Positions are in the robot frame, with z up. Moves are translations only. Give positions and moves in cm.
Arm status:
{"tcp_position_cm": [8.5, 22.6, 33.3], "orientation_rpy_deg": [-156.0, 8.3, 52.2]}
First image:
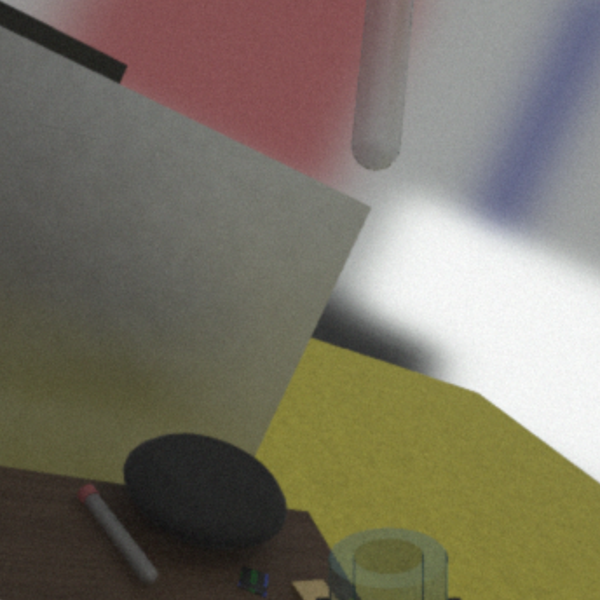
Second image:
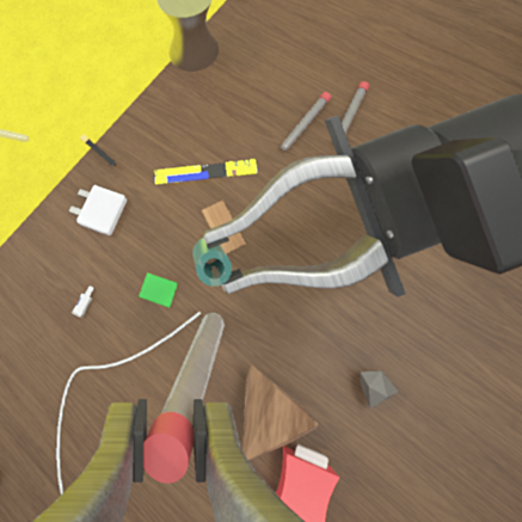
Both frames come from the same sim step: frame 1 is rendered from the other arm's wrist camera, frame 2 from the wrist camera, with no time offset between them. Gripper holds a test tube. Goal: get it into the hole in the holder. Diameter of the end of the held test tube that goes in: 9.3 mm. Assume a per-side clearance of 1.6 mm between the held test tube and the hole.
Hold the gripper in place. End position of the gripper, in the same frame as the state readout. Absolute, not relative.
[8.5, 22.6, 33.3]
